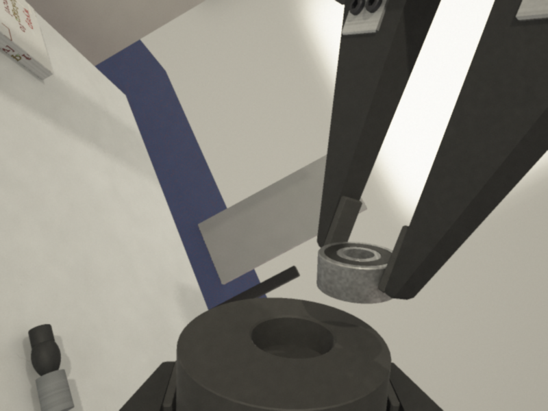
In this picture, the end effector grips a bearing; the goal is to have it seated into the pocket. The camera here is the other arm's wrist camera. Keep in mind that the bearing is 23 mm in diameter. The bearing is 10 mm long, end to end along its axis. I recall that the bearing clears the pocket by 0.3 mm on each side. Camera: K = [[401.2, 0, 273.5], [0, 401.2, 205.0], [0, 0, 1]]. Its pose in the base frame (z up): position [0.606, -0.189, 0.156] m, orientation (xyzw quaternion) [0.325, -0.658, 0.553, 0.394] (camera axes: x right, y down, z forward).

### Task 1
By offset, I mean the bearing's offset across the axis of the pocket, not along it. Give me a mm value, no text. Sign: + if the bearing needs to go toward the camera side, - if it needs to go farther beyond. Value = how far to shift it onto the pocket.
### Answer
6.8
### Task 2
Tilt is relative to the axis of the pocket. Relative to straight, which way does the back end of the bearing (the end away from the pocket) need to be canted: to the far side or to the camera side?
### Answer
Far side
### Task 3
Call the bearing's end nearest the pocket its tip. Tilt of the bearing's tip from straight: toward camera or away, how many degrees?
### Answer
Away, 2°
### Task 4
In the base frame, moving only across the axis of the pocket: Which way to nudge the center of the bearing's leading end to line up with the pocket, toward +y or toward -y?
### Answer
+y
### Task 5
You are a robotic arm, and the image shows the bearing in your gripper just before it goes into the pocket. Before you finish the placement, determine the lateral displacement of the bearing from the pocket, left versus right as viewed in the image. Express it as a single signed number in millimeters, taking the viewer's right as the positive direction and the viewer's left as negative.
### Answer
+17.0 mm
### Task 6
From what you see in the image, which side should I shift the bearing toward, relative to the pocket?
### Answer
The left
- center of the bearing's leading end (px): (356, 285)
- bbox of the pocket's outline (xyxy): [251, 316, 334, 357]
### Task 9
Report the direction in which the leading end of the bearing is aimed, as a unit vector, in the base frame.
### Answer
[-0.87, -0.03, -0.49]
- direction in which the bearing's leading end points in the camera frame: [-0.02, 0.98, 0.21]
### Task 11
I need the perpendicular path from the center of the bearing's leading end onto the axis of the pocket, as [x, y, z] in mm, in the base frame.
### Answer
[9.3, 3.9, -15.3]
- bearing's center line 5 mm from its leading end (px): (357, 269)
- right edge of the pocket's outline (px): (334, 339)
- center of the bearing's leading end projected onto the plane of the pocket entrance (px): (352, 330)
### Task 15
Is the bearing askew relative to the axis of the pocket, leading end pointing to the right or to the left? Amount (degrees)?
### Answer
right, 1 deg
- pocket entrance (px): (292, 334)
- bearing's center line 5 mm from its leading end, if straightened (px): (358, 269)
